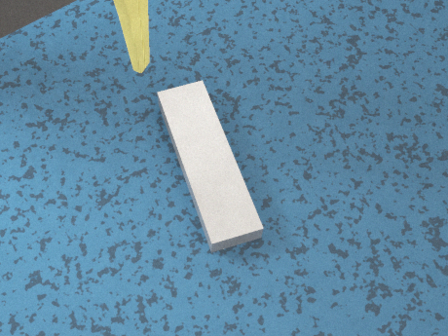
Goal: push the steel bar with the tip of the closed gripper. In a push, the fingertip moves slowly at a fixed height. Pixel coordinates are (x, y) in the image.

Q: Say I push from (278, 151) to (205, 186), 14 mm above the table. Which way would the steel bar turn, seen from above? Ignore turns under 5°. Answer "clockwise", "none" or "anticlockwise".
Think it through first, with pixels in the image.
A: In the image, it goes mostly left.
The center of mass is at (206, 161).
The push's line passes below the center of mass.
Pushing left, below the center of mass, turns it clockwise.
Answer: clockwise
